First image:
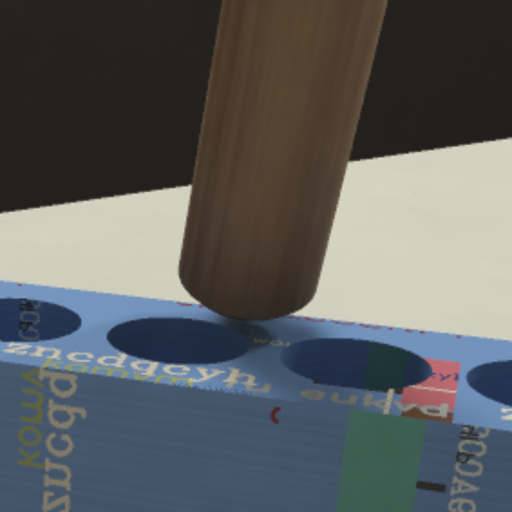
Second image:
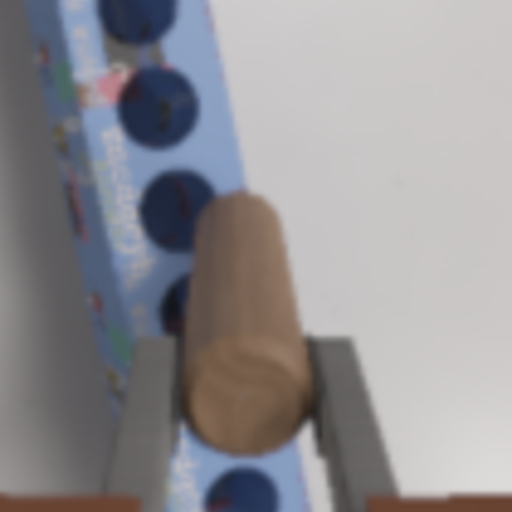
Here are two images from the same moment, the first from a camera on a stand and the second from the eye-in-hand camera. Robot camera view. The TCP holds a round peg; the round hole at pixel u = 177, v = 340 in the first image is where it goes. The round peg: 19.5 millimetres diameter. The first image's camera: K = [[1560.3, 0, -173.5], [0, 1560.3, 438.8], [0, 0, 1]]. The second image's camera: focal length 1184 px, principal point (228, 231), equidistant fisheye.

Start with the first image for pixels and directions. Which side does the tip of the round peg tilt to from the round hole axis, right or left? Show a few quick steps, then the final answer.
Tip at (245, 287)
30 mm back along its center line: (282, 106)
If it were straight, that would be at (267, 77)
The difference has a component of 16.0 px right
At about 7.74 px/mm, that's 16.0 / 7.74 = 2.1 mm
Its rear end leans asin(2.1 / 30) = 4° that way, so its tip points left
Final answer: left
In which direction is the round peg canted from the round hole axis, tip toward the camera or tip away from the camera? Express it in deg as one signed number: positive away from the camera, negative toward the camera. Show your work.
If it were straight, the round peg would be seen about 73° from end-on
It's seen about 53° from end-on
Its rear end leans 73 - 53 = 20° toward the camera, so its tip points away from the camera
Final answer: 20
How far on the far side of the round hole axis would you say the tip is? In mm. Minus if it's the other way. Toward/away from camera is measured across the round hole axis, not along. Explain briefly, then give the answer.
The first image: tip at (245, 287), round hole at (177, 340)
The second image: tip at (239, 230), round hole at (179, 211)
Let g be the gap along the axis, d the offset away from the first image's camera, and s the offset to the right in the first image
s ≈ 8.6 mm
In the first image it looks 8.3 mm out along the axis: 0.94 g + 0.33 d - 0.01 s = 8.3
In the second image it looks 14.1 mm out along the axis: 0.26 g + 0.85 d + 0.46 s = 14.1
Solving: g = 5.3 mm, d = 10.3 mm
Final answer: 10.3
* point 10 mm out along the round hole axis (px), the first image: (183, 271)
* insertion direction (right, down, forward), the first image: [0.01, 0.92, 0.40]
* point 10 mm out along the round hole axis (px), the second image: (191, 212)
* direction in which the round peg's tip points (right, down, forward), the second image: [0.00, -0.24, 0.97]
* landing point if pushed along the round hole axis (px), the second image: (232, 229)
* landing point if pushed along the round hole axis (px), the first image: (241, 321)
